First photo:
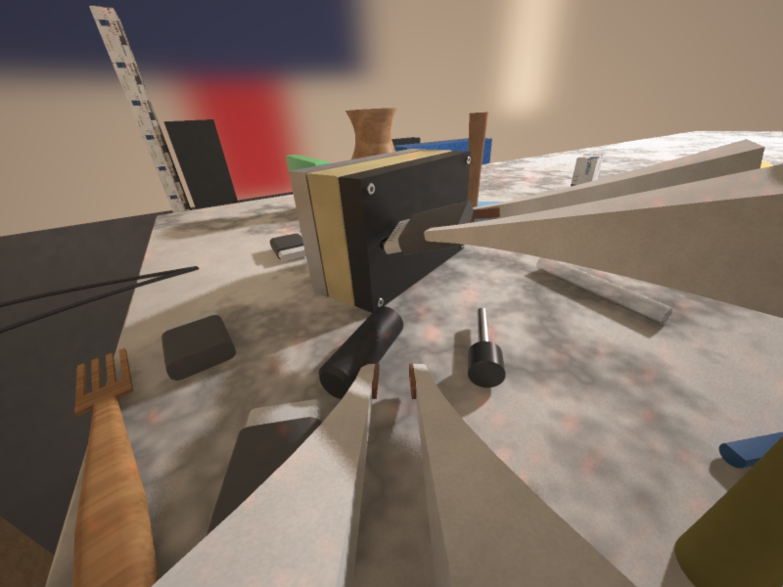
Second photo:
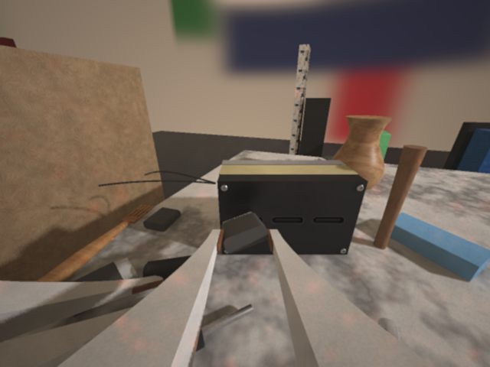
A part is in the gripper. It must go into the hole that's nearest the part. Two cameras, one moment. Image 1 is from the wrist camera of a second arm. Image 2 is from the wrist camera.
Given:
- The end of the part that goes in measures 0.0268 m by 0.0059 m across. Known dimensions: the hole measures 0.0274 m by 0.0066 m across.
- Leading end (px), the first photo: (394, 237)
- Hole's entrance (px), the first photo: (394, 238)
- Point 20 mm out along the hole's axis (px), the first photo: (423, 244)
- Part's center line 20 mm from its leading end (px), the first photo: (426, 230)
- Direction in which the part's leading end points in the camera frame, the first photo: [-0.83, 0.07, 0.55]
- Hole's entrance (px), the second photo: (247, 220)
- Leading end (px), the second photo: (238, 219)
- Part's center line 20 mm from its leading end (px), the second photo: (241, 227)
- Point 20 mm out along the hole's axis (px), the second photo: (247, 235)
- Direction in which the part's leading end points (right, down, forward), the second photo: [-0.16, -0.11, 0.98]
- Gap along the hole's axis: 0.56 cm
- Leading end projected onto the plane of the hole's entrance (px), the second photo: (238, 216)
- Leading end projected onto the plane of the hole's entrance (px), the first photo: (386, 235)
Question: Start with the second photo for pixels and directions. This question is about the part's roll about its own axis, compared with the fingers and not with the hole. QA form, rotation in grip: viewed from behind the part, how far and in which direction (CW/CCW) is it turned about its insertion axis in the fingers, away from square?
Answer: 18° CCW
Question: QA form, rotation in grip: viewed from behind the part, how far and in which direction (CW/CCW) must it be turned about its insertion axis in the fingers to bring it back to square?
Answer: 18° CW
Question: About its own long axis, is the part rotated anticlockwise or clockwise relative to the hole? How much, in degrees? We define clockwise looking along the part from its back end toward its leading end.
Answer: 17° anticlockwise
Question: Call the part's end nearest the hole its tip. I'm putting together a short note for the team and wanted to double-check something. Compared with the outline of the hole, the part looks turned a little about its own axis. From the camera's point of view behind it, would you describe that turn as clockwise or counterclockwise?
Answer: Counterclockwise
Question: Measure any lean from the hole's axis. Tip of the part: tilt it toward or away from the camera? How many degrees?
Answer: Toward, 18°
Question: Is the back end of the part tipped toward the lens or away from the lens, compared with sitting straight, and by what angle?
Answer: Toward the lens, 18°
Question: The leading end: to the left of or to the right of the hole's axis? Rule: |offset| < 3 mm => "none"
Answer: Left
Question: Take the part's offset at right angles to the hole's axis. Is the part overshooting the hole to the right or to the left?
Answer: left
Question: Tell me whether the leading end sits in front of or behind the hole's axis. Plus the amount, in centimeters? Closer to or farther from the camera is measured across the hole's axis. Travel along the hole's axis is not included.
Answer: 0.42 cm in front
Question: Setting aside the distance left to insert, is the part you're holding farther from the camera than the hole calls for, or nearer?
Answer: Nearer
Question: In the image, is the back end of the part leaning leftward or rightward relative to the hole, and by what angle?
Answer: Rightward, 9°
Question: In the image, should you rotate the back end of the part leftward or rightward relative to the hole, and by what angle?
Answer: Leftward, 9°
